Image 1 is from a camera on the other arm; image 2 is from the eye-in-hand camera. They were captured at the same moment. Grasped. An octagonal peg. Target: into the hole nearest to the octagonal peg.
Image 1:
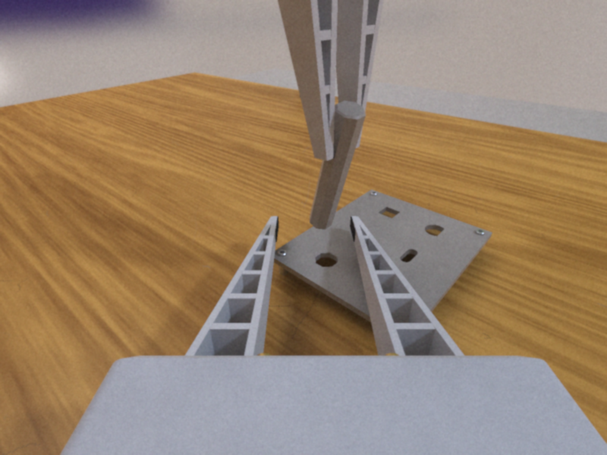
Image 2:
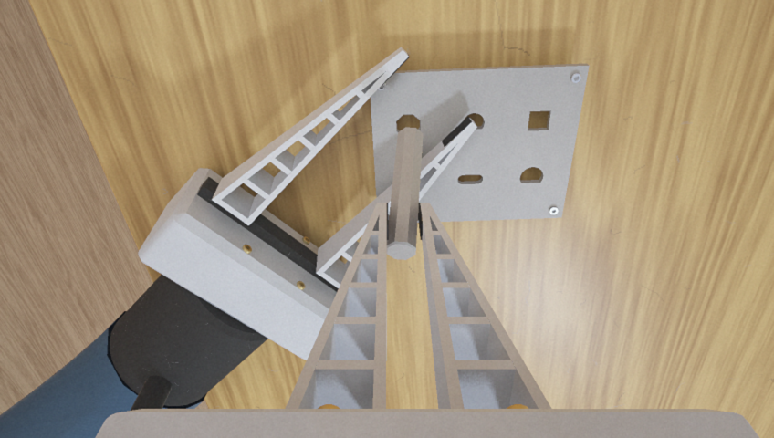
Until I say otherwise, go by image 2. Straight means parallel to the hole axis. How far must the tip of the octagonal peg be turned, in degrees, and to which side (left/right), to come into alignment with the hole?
7 degrees, left
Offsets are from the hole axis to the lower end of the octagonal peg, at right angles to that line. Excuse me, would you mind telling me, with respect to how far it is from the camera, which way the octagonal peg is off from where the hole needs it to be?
Too near the camera
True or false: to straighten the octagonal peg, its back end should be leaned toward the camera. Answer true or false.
true
